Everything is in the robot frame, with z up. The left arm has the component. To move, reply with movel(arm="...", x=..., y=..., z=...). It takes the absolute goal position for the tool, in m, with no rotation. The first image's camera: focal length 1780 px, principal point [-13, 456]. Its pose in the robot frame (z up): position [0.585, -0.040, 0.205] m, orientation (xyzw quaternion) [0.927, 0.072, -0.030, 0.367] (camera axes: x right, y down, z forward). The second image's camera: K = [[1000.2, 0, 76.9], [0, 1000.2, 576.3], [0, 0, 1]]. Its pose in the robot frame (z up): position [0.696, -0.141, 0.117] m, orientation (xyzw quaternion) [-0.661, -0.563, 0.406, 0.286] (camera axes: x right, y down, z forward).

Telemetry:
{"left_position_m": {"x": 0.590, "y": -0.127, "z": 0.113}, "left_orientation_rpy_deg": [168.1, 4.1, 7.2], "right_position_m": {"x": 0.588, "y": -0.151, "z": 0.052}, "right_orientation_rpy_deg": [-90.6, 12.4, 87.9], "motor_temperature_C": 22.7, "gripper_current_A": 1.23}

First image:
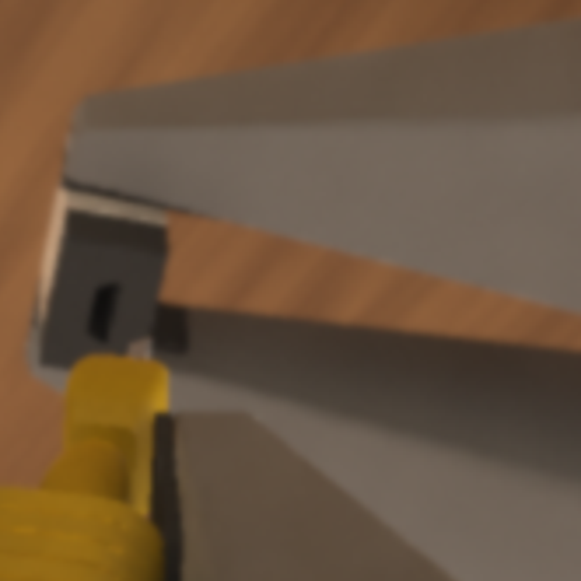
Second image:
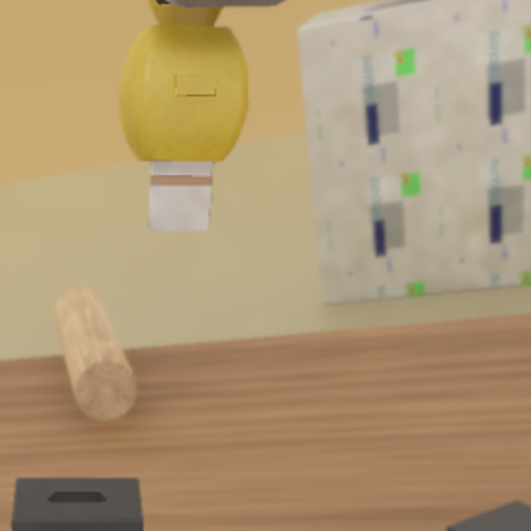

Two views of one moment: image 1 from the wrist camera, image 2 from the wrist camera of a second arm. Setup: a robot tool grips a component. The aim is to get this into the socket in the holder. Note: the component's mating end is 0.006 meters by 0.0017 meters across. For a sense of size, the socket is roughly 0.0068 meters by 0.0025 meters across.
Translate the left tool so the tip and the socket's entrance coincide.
movel(arm="left", x=0.588, y=-0.143, z=0.086)

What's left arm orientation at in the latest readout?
[168.1, 4.1, 7.2]
